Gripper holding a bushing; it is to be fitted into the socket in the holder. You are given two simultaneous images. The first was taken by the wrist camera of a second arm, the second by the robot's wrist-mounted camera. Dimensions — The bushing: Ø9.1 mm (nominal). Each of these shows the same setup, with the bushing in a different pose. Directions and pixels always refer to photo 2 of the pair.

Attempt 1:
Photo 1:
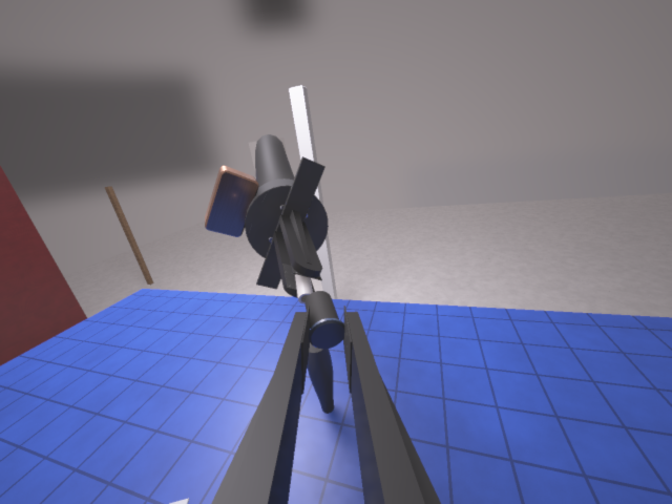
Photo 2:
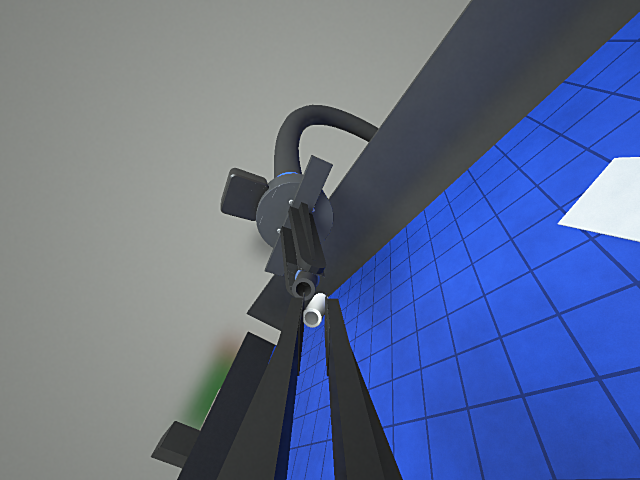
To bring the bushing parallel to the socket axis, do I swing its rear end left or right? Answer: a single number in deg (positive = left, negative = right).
-9
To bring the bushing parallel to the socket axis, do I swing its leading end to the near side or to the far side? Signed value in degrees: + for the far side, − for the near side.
0
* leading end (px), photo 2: [320, 301]
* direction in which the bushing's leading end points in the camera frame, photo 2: [0.20, -0.11, 0.97]

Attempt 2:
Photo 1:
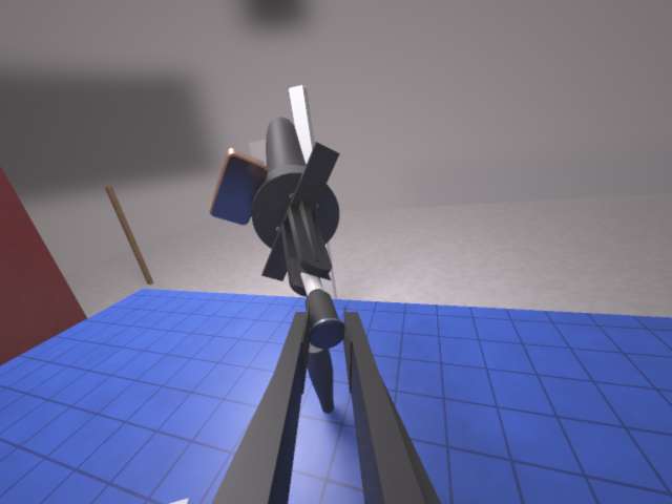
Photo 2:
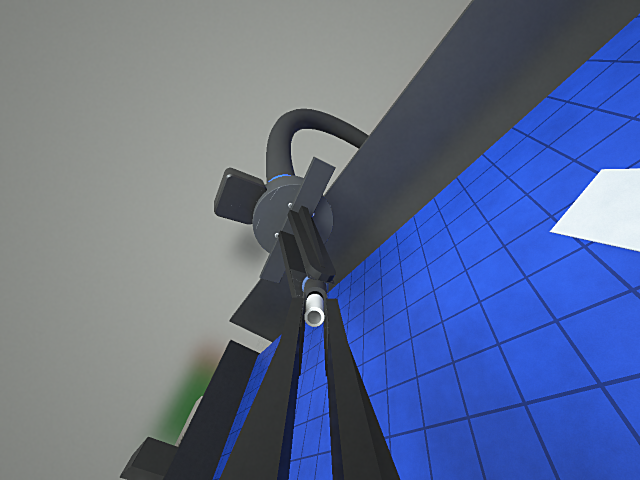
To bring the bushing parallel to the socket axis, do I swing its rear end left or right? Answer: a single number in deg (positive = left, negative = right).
0
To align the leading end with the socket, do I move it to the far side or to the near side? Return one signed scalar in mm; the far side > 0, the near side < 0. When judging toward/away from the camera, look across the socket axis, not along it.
0
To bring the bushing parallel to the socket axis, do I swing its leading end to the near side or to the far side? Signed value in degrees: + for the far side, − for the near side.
-3
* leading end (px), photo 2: [314, 302]
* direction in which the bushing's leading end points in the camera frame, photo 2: [-0.01, -0.07, 1.00]
